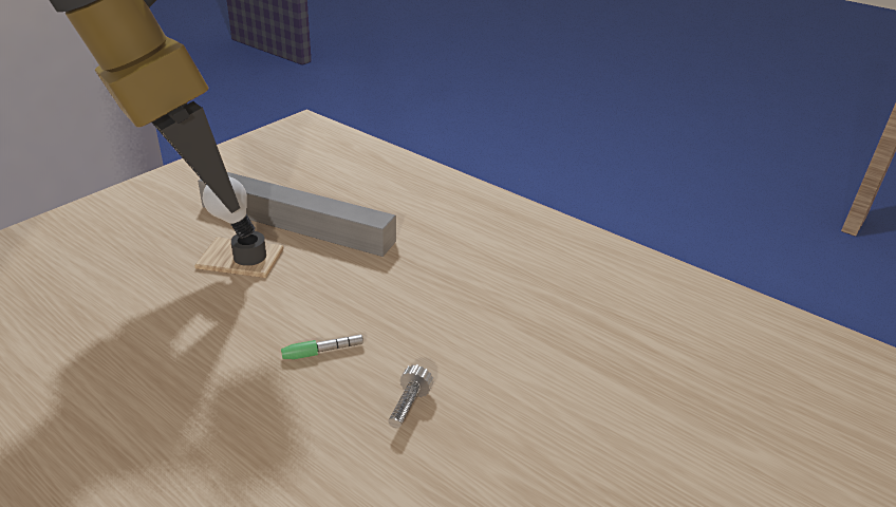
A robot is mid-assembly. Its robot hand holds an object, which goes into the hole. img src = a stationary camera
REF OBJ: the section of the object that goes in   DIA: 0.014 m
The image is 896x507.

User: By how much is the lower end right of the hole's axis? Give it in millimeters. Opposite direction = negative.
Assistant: 0

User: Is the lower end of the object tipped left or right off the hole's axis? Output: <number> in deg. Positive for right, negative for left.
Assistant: 21
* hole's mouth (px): (247, 239)
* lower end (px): (246, 232)
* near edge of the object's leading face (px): (247, 236)
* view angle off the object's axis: 65°
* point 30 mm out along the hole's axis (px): (242, 204)
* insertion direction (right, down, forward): [-0.04, 0.82, 0.57]
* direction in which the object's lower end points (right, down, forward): [0.33, 0.76, 0.55]
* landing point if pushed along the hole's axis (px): (247, 239)
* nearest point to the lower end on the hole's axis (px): (246, 232)
